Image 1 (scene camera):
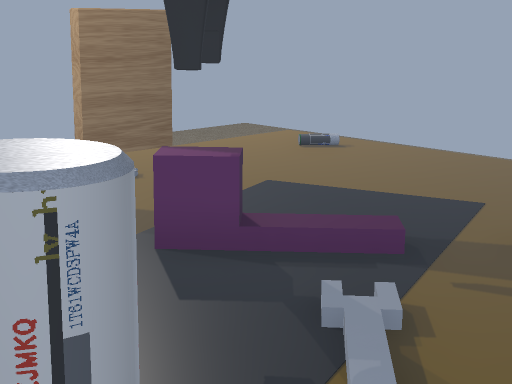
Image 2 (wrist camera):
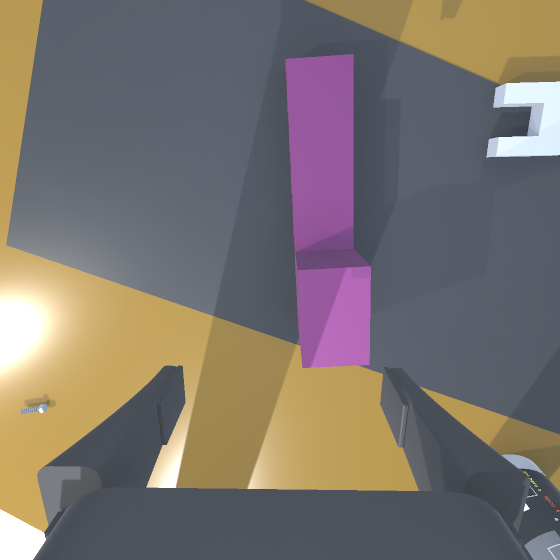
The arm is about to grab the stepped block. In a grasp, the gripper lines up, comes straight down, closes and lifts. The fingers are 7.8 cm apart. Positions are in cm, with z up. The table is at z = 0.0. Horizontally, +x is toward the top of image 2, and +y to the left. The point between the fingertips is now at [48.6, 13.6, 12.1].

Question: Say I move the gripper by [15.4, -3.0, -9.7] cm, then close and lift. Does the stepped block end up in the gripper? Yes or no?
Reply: No

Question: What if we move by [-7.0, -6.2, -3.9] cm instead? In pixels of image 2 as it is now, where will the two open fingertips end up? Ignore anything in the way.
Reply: [323, 455] and [463, 457]

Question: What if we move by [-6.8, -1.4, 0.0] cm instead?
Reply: [227, 516] and [401, 519]

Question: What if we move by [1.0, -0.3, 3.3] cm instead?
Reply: [161, 415] and [424, 417]

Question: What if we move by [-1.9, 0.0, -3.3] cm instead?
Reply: [205, 379] and [360, 380]
